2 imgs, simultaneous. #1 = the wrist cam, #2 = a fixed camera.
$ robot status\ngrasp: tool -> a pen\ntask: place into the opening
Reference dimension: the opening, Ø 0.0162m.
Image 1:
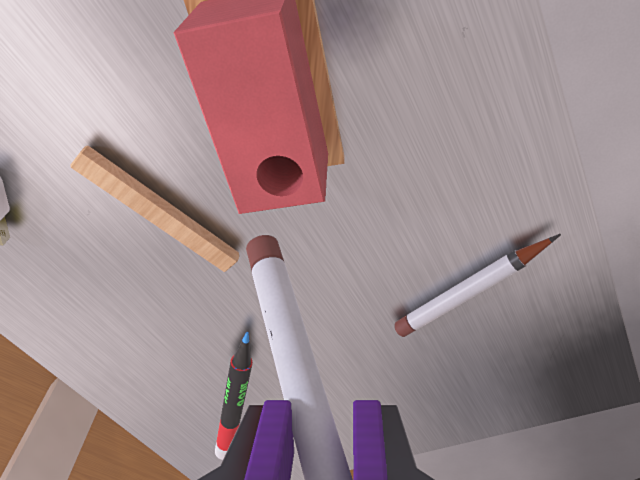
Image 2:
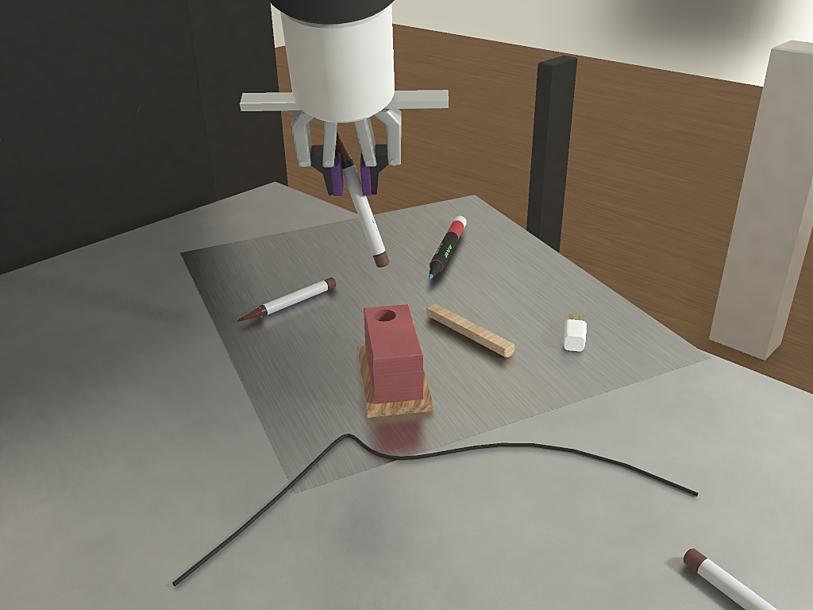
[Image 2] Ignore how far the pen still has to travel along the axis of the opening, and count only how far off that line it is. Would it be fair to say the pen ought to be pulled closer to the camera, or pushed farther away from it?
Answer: pushed
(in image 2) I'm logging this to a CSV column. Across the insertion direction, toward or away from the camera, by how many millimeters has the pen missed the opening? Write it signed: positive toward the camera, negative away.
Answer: 2.3
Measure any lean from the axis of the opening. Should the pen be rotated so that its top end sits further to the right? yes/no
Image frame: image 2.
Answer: yes
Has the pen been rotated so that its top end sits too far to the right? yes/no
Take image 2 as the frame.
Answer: no
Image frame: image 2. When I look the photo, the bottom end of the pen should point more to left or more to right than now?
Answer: left
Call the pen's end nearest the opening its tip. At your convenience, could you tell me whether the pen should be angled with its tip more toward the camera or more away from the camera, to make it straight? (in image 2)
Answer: Away
